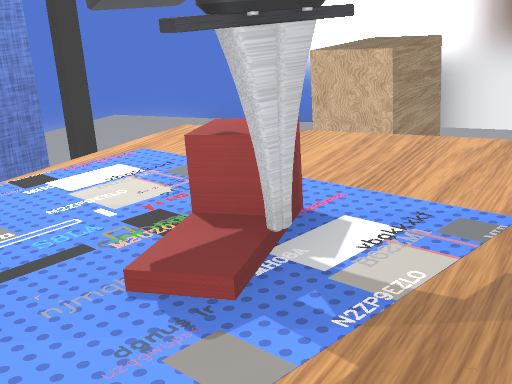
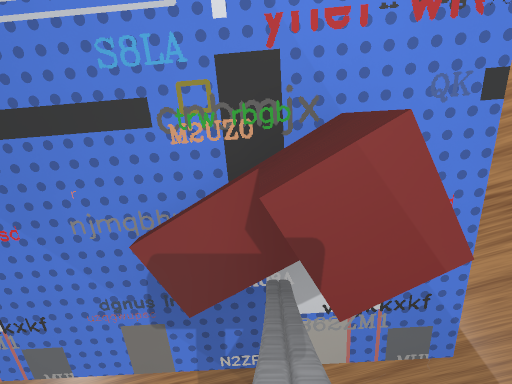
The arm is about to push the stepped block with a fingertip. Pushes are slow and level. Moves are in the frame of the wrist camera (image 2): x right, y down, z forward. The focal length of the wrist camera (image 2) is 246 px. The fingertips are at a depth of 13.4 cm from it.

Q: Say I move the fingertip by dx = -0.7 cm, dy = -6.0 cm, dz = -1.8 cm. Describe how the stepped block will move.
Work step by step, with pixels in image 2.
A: The push goes from [278, 284] to [267, 171].
In image 2, it goes mostly up.
The center of mass is at [305, 214]. Projected to the push's height, it's at [301, 206].
The push's line passes left of the center of mass.
Pushing up, left of the center of mass, turns it clockwise.
Answer: It slides, and turns clockwise by about 10° (seen from above).
